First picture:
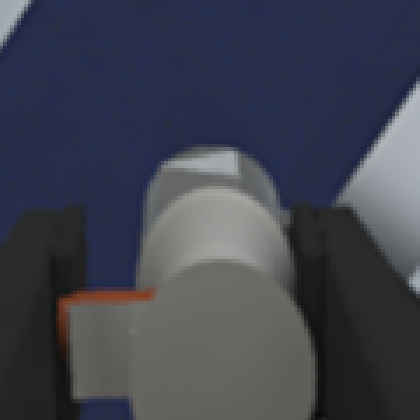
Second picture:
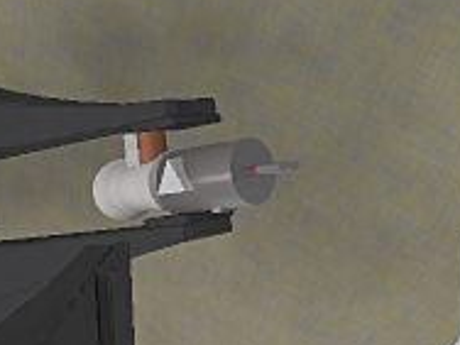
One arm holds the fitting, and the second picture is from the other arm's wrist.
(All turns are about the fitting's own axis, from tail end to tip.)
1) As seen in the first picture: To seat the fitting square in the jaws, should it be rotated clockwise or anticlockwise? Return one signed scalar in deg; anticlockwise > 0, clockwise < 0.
-1
